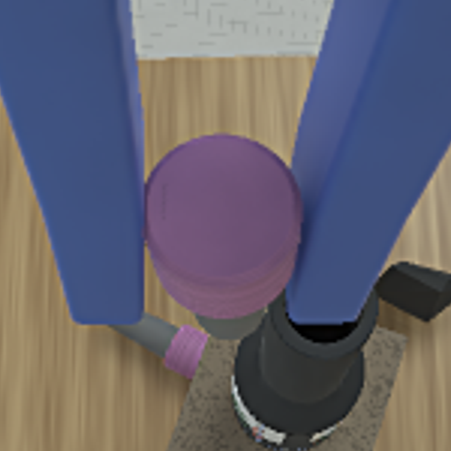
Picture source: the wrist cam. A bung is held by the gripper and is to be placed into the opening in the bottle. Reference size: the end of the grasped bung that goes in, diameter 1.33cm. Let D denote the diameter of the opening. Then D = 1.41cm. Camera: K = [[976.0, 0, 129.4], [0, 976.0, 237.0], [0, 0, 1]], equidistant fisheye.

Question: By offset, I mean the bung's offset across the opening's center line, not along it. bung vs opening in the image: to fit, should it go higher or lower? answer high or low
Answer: high
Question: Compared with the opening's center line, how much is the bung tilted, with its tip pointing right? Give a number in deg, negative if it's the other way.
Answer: 2
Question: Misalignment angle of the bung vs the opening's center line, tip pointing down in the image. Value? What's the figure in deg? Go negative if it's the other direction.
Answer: -1
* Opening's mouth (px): (324, 304)
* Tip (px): (229, 305)
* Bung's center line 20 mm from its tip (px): (226, 269)
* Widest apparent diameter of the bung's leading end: 72 px
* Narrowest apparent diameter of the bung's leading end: 69 px
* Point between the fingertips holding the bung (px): (213, 268)
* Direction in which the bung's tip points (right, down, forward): [0.12, 0.31, 0.94]
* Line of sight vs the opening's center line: 16°
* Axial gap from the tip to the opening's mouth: 18.1 mm
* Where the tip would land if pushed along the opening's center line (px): (229, 332)
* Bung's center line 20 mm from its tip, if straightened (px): (230, 267)
